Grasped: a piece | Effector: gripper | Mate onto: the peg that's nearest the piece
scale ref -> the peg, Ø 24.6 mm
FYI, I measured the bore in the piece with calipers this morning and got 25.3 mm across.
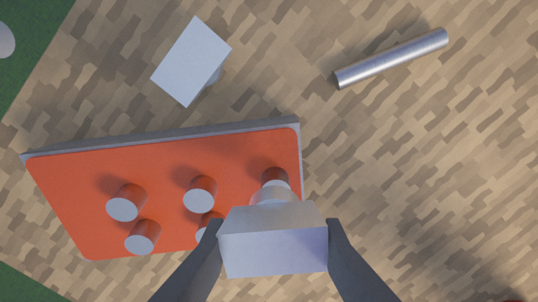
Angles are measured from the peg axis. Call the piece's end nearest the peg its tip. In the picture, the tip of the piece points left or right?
right

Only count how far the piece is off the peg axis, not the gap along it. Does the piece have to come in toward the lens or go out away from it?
out

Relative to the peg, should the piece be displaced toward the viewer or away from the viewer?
Away from the viewer

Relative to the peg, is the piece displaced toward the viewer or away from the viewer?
Toward the viewer

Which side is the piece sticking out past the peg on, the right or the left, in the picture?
left

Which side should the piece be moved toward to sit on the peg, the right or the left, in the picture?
right
